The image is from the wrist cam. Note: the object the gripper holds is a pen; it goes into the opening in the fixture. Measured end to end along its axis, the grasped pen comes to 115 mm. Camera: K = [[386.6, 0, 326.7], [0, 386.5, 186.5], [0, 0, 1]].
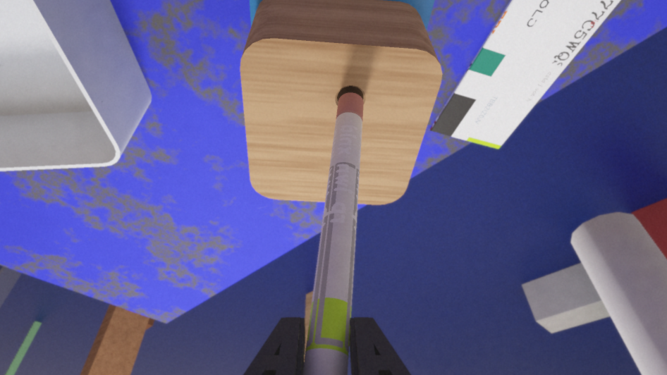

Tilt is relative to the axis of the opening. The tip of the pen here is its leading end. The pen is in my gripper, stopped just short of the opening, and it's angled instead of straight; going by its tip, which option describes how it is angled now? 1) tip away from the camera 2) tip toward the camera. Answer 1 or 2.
2
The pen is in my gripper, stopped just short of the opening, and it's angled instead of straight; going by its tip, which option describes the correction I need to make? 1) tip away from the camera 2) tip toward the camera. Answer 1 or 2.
1
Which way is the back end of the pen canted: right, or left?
It's canted left.
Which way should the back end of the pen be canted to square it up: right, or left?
It should be canted right.
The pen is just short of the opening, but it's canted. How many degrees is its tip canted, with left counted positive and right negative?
-5.9°
